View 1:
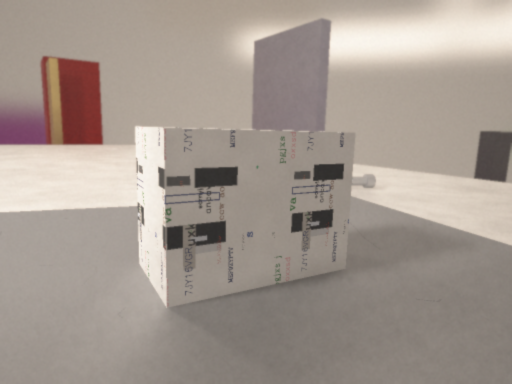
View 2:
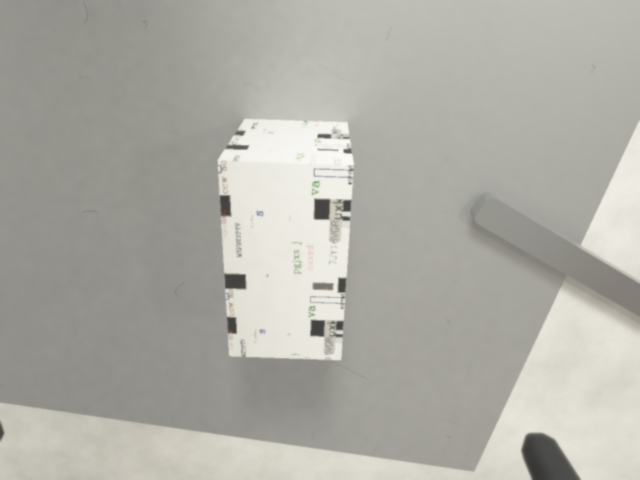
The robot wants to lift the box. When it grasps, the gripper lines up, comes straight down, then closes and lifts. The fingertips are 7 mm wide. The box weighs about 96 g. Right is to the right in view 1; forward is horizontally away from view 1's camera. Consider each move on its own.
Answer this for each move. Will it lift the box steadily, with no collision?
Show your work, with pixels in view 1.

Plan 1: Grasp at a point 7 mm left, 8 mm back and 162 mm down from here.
Open fingertips: (144, 198) and (209, 252)
Their height above the table: 30 mm
Way in: clear.
The fingers overlap it by 43 mm from their tips.
Width at the pads: 53 mm
Once gripped, the pads press on it head-on.
Weight: about 96 g
Center of mass: (244, 200), 40 mm horizontally from the middle of where it's gripped
The pads can hold that.
Answer: Yes

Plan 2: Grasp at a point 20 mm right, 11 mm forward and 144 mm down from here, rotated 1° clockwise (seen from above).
Open fingertips: (194, 165) and (281, 192)
Their height above the table: 49 mm
Way in: clear.
The fingers overlap it by 24 mm from their tips.
Width at the pads: 53 mm
Once gripped, the pads press on it head-on.
Weight: about 96 g
Center of mass: (244, 200), 8 mm horizontally from the middle of where it's gripped
The pads can hold that.
Answer: Yes
